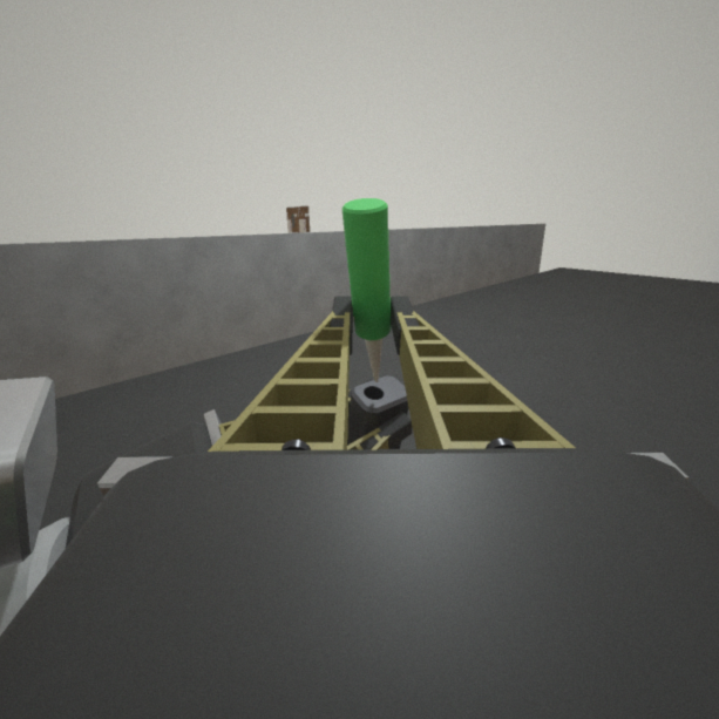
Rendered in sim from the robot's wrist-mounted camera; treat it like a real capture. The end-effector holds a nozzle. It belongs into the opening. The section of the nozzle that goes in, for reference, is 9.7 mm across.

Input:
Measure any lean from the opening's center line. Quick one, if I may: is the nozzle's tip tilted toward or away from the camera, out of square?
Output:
Away

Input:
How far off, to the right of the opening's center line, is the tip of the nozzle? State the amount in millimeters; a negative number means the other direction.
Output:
+0.4

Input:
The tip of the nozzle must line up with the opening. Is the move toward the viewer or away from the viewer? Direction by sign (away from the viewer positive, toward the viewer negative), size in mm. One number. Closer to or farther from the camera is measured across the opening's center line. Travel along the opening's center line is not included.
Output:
+3.4

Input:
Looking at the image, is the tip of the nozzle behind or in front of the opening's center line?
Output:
in front

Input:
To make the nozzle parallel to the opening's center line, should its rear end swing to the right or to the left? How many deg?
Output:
right, 9 deg

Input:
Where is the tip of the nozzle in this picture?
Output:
(376, 381)

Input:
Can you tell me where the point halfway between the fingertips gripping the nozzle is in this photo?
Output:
(371, 307)

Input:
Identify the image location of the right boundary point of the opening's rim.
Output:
(384, 394)

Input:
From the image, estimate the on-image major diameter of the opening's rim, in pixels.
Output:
21 px

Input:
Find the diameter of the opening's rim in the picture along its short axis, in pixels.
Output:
14 px

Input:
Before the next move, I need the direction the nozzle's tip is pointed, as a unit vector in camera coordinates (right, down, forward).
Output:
[0.08, 0.83, 0.55]

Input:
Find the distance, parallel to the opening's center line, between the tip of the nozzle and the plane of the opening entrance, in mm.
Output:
10.7 mm

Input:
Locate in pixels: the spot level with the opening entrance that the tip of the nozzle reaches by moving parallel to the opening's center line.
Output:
(373, 397)
